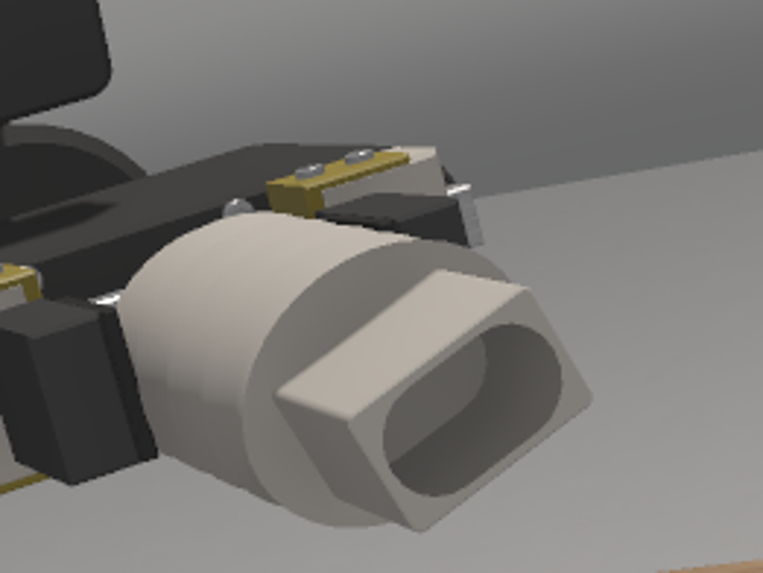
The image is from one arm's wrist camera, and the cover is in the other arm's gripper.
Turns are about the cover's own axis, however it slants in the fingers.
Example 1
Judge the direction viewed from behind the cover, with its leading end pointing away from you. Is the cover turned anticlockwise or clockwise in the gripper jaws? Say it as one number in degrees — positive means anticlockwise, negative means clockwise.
-18
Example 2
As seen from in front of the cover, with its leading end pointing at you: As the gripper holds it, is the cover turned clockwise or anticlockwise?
anticlockwise
